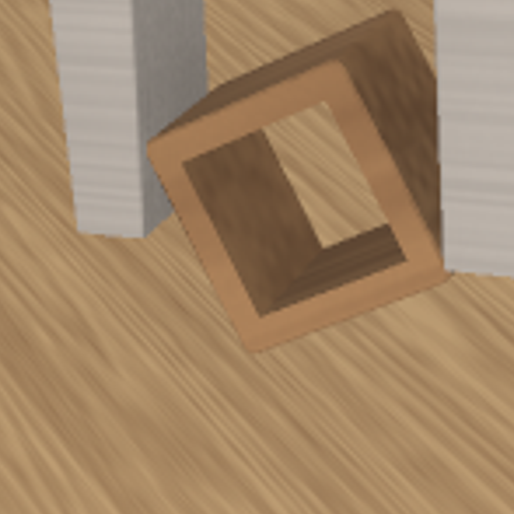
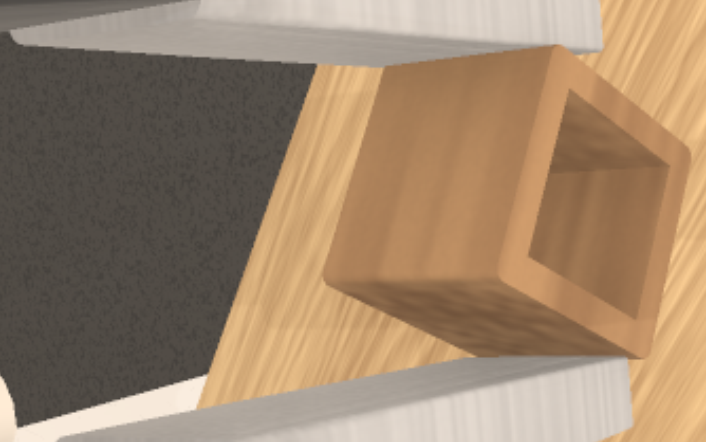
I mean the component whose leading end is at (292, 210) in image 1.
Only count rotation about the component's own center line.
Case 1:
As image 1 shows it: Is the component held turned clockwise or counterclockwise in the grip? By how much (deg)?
counterclockwise, 26°
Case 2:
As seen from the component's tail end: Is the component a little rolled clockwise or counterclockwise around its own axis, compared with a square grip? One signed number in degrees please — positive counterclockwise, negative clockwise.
-26
